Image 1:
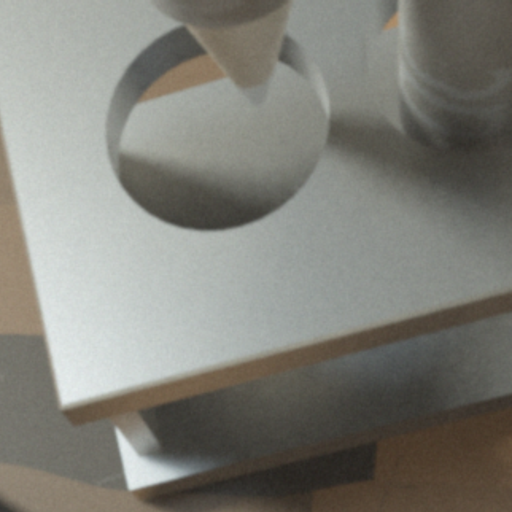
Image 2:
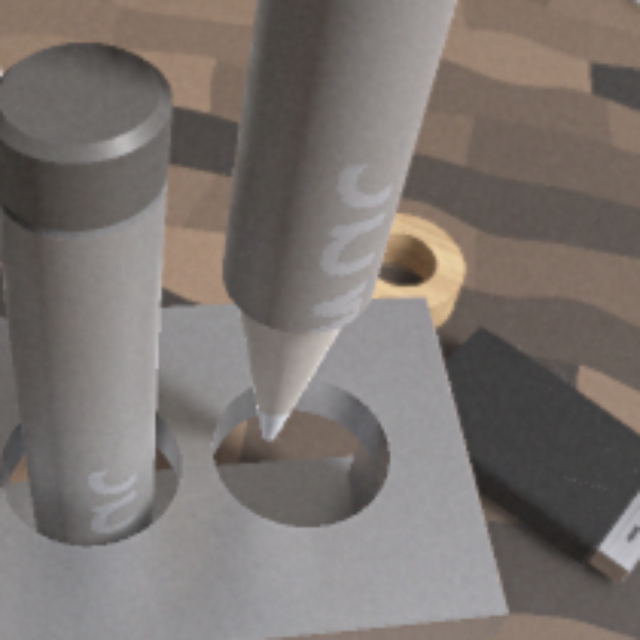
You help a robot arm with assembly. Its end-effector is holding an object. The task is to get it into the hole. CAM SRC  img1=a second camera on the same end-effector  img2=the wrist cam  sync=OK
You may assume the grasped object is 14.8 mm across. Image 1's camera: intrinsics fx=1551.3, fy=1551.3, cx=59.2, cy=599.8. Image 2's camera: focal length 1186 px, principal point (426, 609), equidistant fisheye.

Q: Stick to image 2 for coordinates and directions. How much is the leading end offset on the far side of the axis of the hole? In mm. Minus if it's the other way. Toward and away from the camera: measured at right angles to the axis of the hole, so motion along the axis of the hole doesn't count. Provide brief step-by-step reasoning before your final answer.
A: Image 2: leading end at (268, 435), hole at (301, 449)
Image 1: leading end at (257, 98), hole at (215, 123)
Let g be the gap along the axis, d the offset away from image 2's camera, and s the offset to the right in image 2
s ≈ -4.1 mm
In image 2 it looks 0.8 mm out along the axis: 0.56 g + 0.83 d + 0.02 s = 0.8
In image 1 it looks 0.9 mm out along the axis: 0.42 g - 0.86 d + 0.3 s = 0.9
Solving: g = 3.0 mm, d = -1.0 mm
=> -1.0
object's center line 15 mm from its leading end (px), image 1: (241, 19)
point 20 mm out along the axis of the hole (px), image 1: (187, 19)
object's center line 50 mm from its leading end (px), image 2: (333, 101)
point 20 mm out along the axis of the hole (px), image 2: (325, 345)
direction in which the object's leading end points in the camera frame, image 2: [-0.21, 0.43, 0.88]
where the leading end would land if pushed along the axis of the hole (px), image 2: (266, 449)
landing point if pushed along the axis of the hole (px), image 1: (260, 112)
